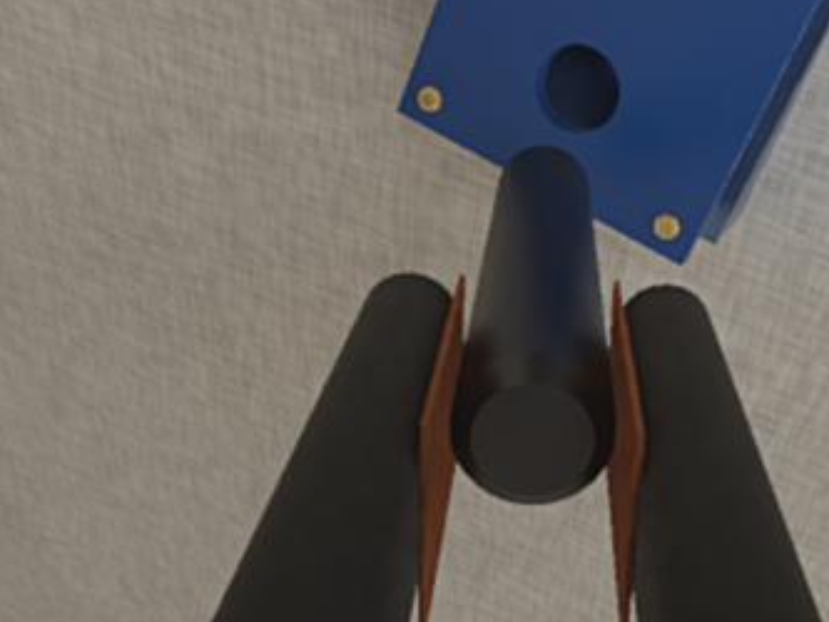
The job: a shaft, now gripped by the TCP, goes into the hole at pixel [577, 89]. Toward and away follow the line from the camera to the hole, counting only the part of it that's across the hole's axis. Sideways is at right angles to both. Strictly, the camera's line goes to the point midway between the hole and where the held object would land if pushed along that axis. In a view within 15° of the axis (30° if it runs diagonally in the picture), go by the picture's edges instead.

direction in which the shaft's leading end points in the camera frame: [-0.03, -0.33, 0.94]
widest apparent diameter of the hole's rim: 90 px
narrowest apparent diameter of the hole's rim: 83 px
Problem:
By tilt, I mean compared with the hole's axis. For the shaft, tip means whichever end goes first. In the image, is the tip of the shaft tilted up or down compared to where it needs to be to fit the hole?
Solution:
up
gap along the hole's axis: 22 mm
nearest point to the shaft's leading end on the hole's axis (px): (532, 109)
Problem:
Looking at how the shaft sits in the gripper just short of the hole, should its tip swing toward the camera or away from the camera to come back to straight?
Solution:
Its tip should swing 17° toward the camera.
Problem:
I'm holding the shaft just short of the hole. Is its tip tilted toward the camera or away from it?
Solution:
Away from the camera.
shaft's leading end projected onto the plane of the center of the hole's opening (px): (586, 160)
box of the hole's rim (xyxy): [535, 44, 620, 133]
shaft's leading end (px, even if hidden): (543, 187)
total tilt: 20 degrees
